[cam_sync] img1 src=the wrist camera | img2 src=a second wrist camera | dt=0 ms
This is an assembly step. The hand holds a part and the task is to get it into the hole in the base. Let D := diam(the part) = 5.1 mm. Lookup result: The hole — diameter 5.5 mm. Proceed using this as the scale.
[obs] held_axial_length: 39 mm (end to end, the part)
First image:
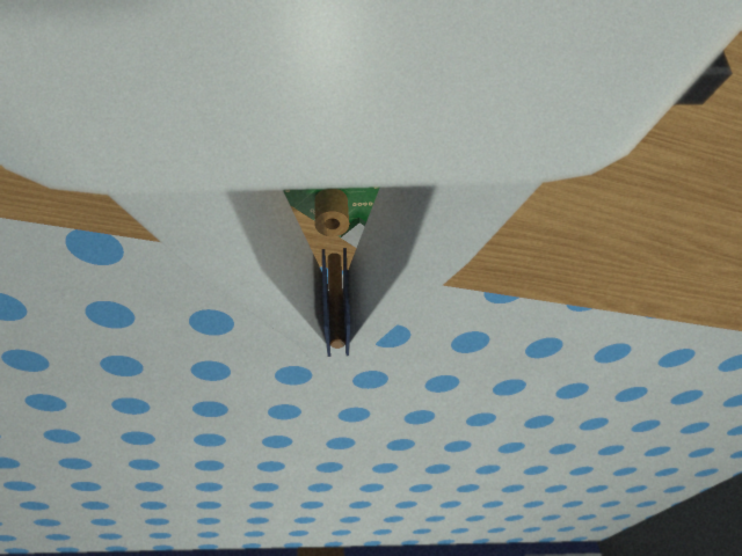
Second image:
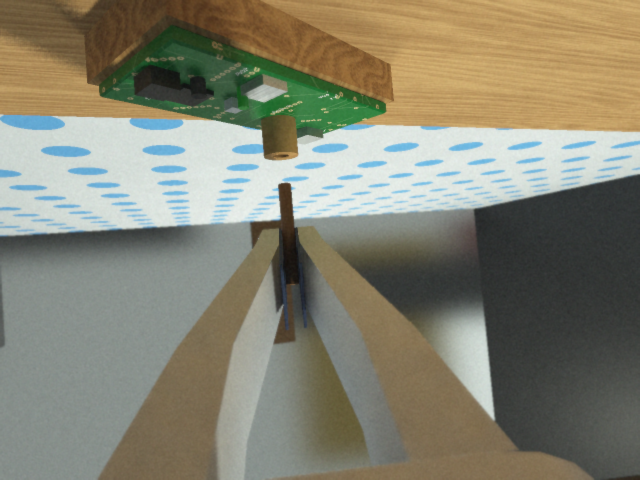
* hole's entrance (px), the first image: (332, 224)
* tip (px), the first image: (334, 257)
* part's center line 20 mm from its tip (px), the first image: (336, 299)
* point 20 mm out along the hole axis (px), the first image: (333, 264)
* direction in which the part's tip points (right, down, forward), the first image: [-0.08, -0.75, 0.66]
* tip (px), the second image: (284, 183)
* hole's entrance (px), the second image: (281, 156)
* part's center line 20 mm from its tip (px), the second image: (288, 235)
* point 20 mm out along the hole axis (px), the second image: (285, 210)
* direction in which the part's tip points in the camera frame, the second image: [-0.09, -1.00, 0.05]
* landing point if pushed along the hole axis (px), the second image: (282, 161)
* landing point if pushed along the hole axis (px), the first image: (333, 240)
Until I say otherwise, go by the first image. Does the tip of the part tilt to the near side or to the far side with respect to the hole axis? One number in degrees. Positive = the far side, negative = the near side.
0
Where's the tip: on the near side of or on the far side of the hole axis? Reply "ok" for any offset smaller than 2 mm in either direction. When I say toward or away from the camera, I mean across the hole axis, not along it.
far side
